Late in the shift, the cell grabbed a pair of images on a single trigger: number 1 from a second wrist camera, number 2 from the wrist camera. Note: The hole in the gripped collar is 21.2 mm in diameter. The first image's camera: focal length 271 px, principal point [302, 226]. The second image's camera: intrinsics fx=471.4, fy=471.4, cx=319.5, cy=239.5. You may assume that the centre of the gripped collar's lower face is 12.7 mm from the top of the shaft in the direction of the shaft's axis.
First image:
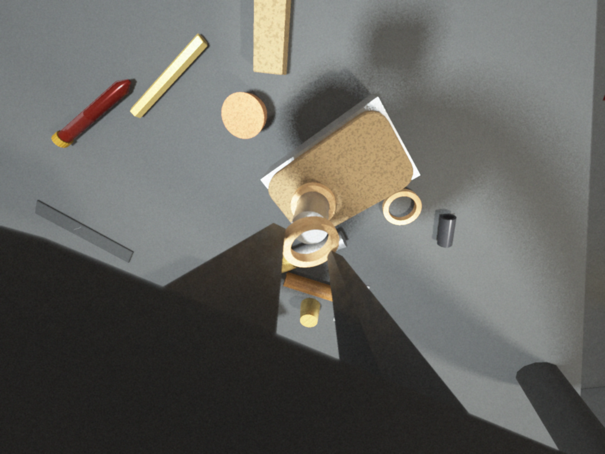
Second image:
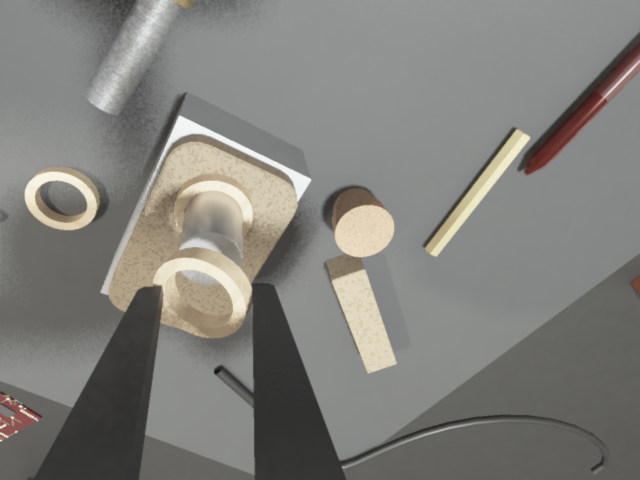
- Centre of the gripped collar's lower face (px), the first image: [308, 238]
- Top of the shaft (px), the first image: [309, 228]
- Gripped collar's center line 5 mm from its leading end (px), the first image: [311, 245]
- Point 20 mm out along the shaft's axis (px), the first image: [306, 248]
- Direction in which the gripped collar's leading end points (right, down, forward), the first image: [-0.22, -0.62, 0.75]
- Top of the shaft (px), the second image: [209, 259]
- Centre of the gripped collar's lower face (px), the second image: [207, 287]
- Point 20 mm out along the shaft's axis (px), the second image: [206, 299]
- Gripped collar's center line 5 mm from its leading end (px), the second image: [200, 297]
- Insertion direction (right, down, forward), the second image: [-0.14, -0.54, 0.83]
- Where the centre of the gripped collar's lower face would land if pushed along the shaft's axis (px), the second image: [209, 263]
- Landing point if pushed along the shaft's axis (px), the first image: [310, 226]
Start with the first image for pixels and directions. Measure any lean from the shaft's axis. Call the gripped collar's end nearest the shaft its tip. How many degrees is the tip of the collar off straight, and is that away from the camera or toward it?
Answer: 8°, toward the camera
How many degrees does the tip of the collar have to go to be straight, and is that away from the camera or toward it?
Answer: 8°, away from the camera
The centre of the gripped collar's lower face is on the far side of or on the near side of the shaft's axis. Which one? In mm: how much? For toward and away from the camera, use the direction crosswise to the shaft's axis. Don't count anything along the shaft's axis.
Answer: 1.2 mm to the near side
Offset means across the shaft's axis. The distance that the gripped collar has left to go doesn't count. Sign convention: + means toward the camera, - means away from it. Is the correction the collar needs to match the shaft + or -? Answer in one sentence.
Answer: The correction is -.
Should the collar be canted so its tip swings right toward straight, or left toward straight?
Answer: Right
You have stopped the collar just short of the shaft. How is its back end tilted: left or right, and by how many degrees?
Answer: Right, 20°
